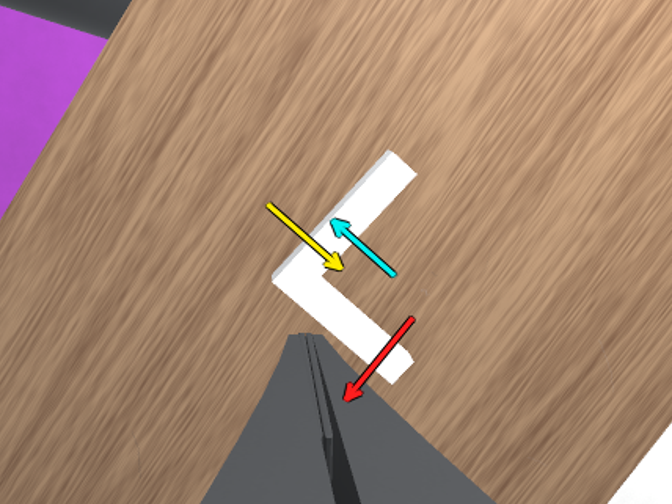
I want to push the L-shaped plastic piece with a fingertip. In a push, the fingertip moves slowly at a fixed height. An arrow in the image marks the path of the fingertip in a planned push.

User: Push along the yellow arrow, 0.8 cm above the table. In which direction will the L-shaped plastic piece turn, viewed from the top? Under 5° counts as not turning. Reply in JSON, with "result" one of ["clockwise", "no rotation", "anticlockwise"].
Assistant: {"result": "no rotation"}
